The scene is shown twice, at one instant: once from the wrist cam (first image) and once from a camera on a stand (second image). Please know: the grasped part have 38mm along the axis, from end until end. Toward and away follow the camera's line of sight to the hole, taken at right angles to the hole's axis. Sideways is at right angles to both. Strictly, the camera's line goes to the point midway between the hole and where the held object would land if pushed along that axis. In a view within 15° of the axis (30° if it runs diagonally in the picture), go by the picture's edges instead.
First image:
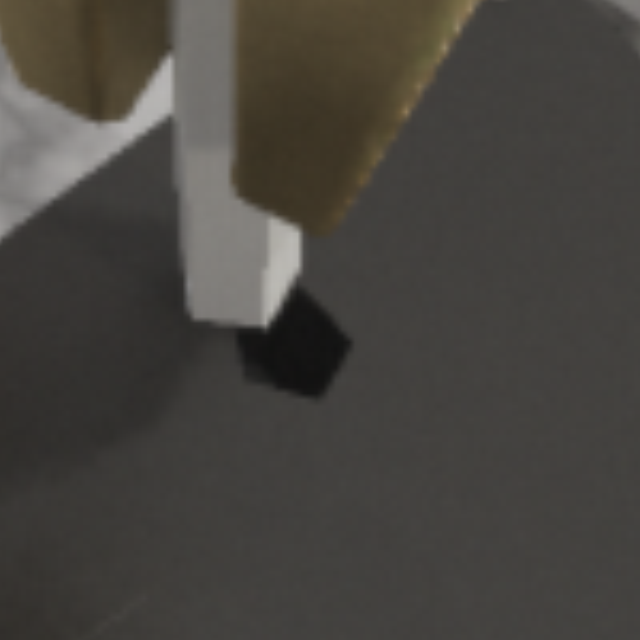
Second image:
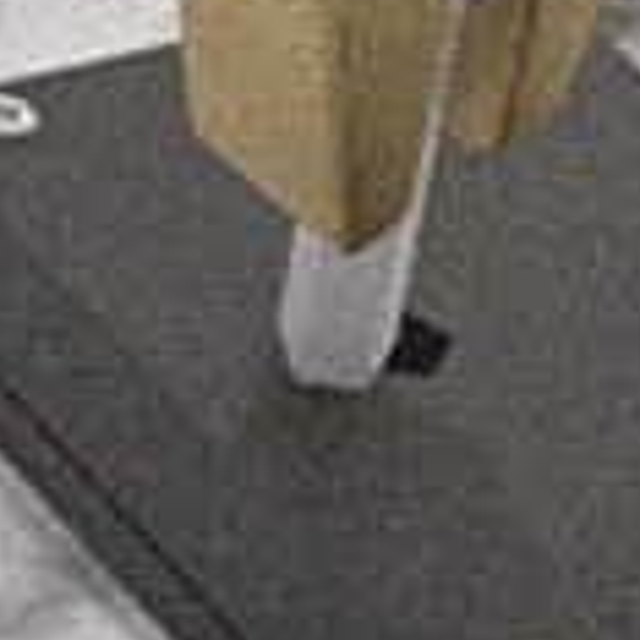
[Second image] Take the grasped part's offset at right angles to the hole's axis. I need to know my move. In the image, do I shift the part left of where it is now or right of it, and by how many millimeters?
Right of it, 4.0 mm
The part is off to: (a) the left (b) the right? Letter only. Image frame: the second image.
a
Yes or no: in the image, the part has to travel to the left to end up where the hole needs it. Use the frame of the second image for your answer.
No
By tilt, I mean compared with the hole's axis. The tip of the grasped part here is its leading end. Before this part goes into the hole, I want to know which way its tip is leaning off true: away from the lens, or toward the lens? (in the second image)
Away from the lens
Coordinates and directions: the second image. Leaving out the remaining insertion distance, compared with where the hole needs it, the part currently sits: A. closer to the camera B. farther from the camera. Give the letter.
A
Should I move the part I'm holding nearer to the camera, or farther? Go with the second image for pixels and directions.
I should move it farther.
